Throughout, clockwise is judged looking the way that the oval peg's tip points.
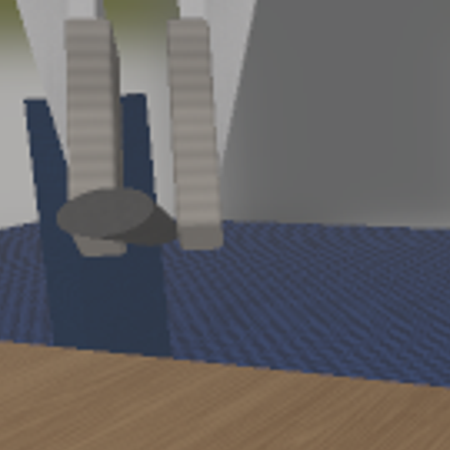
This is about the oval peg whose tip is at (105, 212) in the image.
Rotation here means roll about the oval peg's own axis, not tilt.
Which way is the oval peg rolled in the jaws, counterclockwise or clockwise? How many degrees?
Clockwise, 8.0°
